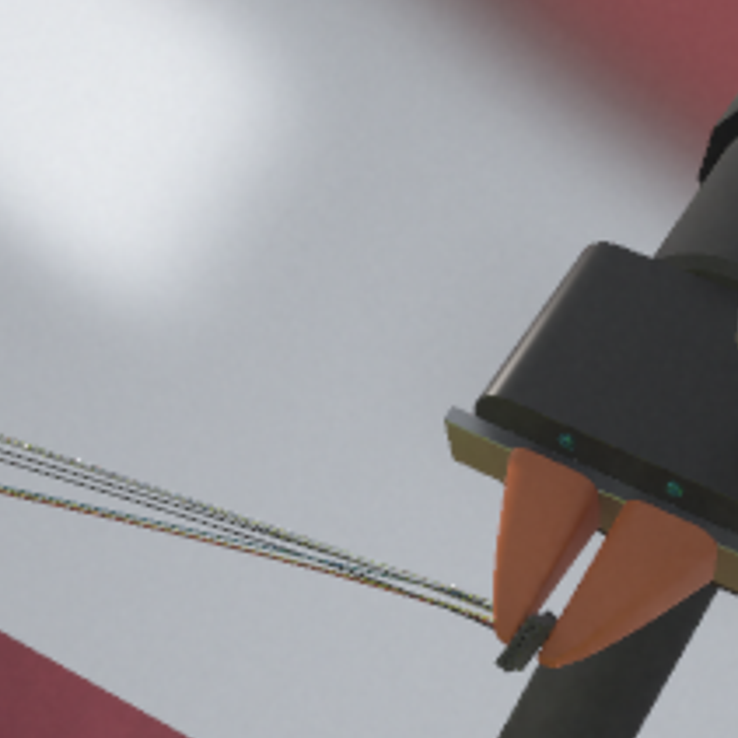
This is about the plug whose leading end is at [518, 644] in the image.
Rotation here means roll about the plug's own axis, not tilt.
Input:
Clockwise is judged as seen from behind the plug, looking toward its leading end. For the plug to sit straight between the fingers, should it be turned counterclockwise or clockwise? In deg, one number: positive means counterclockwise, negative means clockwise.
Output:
-15
